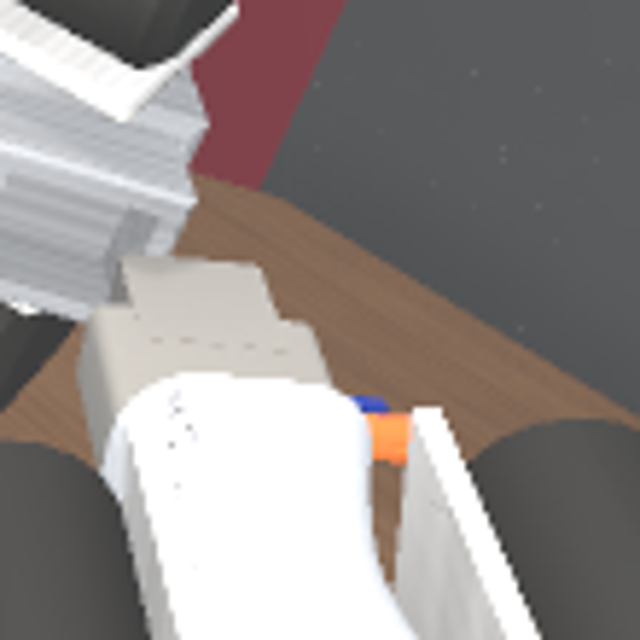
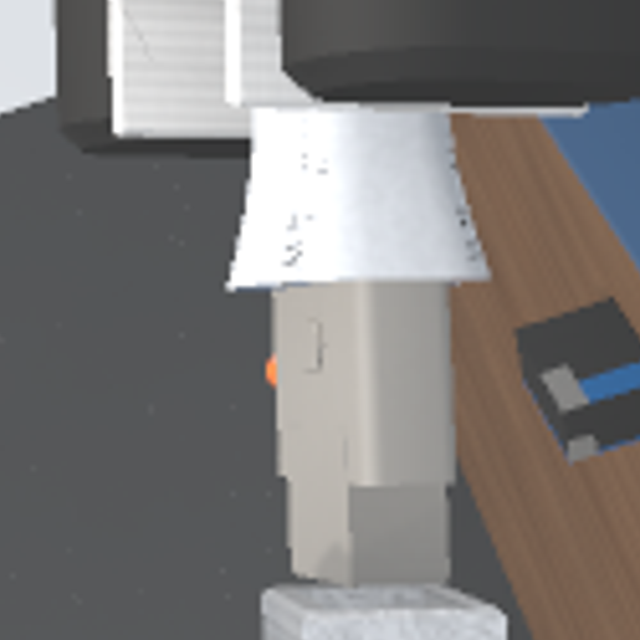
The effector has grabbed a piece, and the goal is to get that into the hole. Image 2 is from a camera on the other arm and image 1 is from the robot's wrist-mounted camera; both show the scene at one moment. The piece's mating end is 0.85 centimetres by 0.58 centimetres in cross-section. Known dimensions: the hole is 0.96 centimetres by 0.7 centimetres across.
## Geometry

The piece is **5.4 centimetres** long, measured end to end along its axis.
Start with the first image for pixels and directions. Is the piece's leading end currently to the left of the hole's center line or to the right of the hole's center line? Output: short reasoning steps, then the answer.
Leading end at (178,297), hole at (63,242)
Gap along the axis ≈ 0.1 mm
Pushed straight in, it lands at (177,296)
Its miss has a component of 97.4 px to the right
Scale that way ≈ 17.06 px/mm
Offset = 97.4 / 17.06 = 5.7 mm
Answer: right
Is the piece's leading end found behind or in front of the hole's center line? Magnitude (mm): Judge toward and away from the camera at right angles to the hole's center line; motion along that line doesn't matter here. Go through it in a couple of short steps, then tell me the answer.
The first image: leading end at (178,297), hole at (63,242)
The second image: leading end at (368,578), hole at (376,597)
Let g be the gap along the axis, d the offset away from the first image's camera, and s the offset to the right in the first image
s ≈ 5.7 mm
In the first image it looks 4.6 mm out along the axis: 0.56 g + 0.83 d - 0.03 s = 4.6
In the second image it looks 1.0 mm out along the axis: 0.99 g + 0.08 d + 0.07 s = 1.0
Solving: g = 0.2 mm, d = 5.6 mm
Answer: 5.6 mm behind
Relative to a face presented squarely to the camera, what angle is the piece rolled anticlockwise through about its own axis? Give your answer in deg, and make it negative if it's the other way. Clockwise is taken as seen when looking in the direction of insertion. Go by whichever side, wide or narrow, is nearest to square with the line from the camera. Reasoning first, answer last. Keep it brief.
Across its leading end, its midline runs from (111,291) to (244,304)
Square to the camera, that would run from (112,315) to (244,279)
So it's rolled about 25° clockwise
Answer: -25
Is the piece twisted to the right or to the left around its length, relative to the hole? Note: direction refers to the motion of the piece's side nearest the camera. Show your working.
Across its leading end, its midline runs from (111,291) to (244,304)
Matched to the hole, that would run from (116,279) to (239,316)
So it's rolled about 13° to the left
Answer: left
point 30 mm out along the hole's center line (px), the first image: (144,597)
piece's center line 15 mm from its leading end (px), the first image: (226,459)
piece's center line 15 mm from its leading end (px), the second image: (357,313)
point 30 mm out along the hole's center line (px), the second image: (353,35)
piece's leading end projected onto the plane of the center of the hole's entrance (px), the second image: (368,581)
